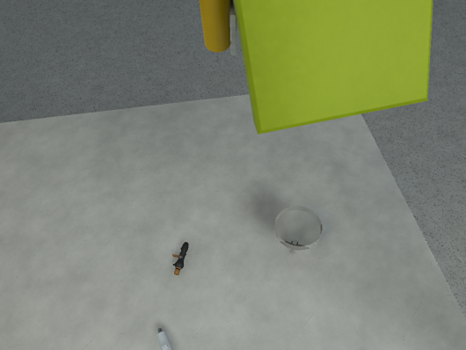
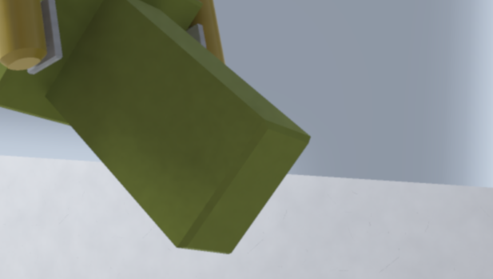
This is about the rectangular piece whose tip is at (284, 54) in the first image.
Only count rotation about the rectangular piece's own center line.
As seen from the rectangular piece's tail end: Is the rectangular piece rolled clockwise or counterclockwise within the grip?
Counterclockwise
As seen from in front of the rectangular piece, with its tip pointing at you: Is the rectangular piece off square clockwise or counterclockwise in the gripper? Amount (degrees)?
Clockwise, 11 degrees
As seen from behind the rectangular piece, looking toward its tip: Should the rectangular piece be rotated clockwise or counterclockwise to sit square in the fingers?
Clockwise
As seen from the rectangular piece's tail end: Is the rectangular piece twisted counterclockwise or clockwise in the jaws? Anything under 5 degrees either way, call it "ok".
Counterclockwise
